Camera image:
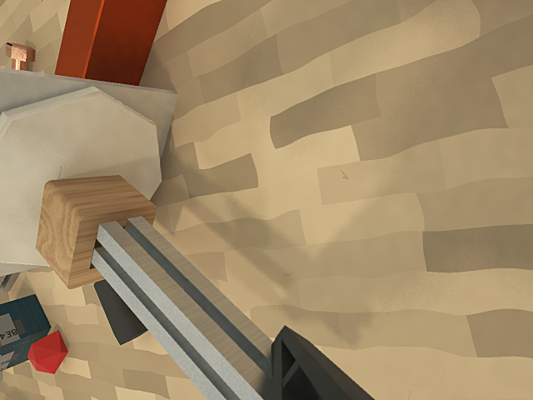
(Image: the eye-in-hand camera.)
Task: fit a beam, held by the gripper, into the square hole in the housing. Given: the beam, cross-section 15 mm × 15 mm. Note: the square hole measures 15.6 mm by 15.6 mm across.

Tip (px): [117, 238]
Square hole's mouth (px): [114, 245]
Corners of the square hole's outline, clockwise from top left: [97, 231], [138, 223], [129, 258], [89, 269]
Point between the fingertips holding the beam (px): [262, 382]
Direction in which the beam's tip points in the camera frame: [-0.71, -0.53, 0.47]
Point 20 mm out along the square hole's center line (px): [148, 280]
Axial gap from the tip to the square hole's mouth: 5 mm
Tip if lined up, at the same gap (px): [122, 253]
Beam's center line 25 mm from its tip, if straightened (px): [163, 285]
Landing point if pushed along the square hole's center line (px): [109, 230]
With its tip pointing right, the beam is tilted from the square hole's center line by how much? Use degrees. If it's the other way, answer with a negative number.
1
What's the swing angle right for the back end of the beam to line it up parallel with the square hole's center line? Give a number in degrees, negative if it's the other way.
1
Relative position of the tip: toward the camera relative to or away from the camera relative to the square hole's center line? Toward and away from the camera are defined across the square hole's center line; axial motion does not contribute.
Toward
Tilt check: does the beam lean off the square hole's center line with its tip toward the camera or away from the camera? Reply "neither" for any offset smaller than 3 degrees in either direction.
neither
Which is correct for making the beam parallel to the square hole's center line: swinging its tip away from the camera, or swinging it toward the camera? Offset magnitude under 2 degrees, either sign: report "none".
none
